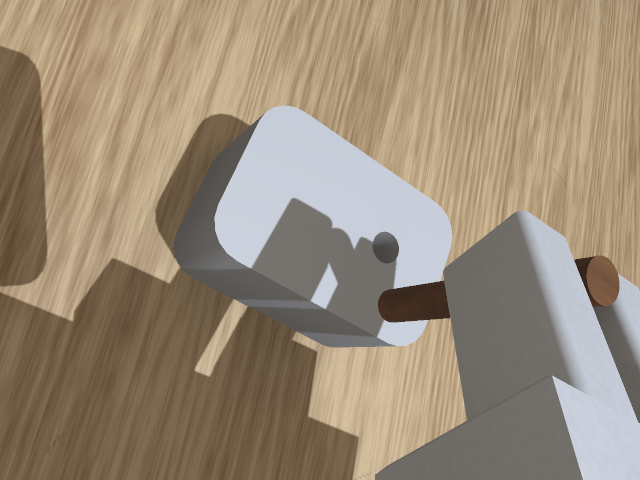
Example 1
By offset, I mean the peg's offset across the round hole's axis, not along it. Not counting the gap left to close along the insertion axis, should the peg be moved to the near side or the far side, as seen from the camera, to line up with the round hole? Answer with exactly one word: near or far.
far
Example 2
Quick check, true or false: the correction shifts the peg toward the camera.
False
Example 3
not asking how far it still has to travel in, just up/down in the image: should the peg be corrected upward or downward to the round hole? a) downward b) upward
b
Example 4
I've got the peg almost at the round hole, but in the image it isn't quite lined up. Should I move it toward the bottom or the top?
top
